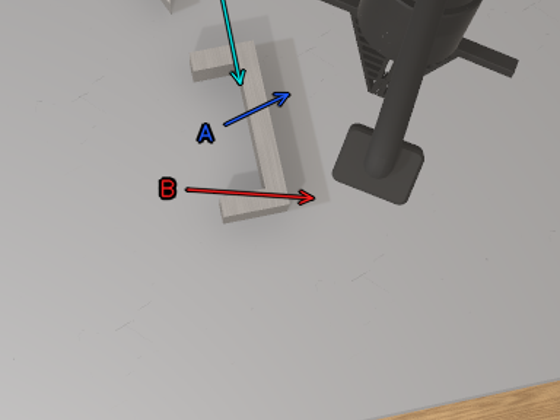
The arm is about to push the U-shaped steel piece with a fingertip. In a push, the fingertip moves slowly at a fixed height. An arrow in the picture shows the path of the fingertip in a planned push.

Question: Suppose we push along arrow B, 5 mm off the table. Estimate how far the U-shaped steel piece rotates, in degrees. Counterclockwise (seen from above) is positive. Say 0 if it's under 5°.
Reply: 33
